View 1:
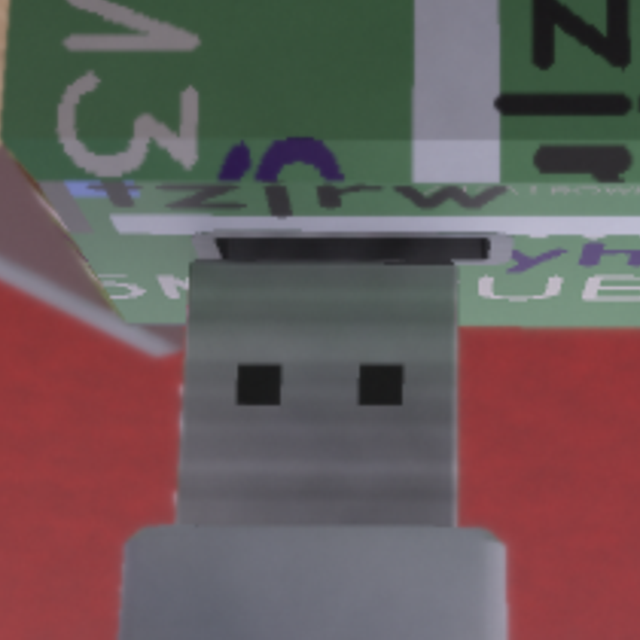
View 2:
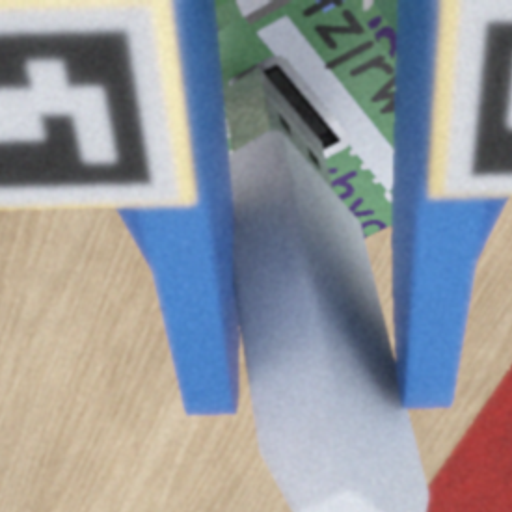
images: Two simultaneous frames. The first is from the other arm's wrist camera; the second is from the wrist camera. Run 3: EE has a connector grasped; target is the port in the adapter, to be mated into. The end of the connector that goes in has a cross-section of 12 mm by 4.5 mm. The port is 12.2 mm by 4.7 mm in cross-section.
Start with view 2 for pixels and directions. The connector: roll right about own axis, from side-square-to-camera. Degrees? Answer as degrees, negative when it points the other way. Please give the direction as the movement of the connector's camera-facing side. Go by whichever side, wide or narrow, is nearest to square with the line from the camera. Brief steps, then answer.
Across its leading end, its midline runs from x=254, y=128 to x=291, y=105
Square to the camera, that would run from x=251, y=121 to x=294, y=112
So it's rolled about 24° left
Answer: -24
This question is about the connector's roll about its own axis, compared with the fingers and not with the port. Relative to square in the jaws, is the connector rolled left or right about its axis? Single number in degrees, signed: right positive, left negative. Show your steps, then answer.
Across its leading end, its midline runs from x=254, y=128 to x=291, y=105
Square in the fingers, that would run from x=250, y=119 to x=295, y=114
So it's rolled about 31° left
Answer: -31
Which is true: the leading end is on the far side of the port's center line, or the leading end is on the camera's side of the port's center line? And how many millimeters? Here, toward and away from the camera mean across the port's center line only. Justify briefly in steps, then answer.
View 2: leading end at x=272, y=116, port at x=291, y=113
View 1: leading end at x=325, y=274, port at x=353, y=248
Let g be the gap along the axis, d the offset away from view 2's camera, and s the offset to the right in view 2
s ≈ -1.8 mm
In view 2 it looks 0.2 mm out along the axis: 0.66 g + 0.75 d + 0.01 s = 0.2
In view 1 it looks 1.2 mm out along the axis: 0.98 g + 0.11 d - 0.19 s = 1.2
Solving: g = 0.9 mm, d = -0.5 mm
Answer: camera's side, 0.5 mm
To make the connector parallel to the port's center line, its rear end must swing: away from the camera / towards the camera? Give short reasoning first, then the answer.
Leading end at x=272, y=116
30 mm back along its center line: x=317, y=330
If it were straight, that would be at x=287, y=346
The difference has a component of 12.5 px towards the camera
At about 7.31 px/mm, that's 12.5 / 7.31 = 1.7 mm
Its rear end leans asin(1.7 / 30) = 3° that way, so its leading end points away from the camera
Answer: away
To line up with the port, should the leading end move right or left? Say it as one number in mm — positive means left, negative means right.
-1.8
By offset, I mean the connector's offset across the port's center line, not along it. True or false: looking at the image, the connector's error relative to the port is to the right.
False
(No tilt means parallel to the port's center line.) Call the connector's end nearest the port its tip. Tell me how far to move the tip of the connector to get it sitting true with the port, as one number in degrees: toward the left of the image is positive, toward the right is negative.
-5°
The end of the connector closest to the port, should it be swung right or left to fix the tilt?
It should be swung right.
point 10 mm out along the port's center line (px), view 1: x=350, y=475
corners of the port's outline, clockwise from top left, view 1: x=213, y=235, x=491, y=236, x=488, y=260, x=222, y=259
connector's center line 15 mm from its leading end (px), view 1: x=315, y=615
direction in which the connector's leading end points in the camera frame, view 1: [0.00, -0.89, 0.46]
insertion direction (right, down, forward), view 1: [0.00, -0.93, 0.36]
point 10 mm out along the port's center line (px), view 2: x=296, y=182
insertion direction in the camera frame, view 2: [-0.08, -0.81, 0.58]
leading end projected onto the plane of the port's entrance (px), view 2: x=272, y=110
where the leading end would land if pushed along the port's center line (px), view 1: x=325, y=254
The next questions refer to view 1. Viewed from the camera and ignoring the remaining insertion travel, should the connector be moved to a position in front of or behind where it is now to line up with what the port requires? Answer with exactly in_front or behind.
in_front
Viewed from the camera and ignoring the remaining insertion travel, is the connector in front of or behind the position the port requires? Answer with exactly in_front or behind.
behind
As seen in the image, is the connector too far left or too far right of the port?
Too far left
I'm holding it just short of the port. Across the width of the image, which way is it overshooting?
To the left.
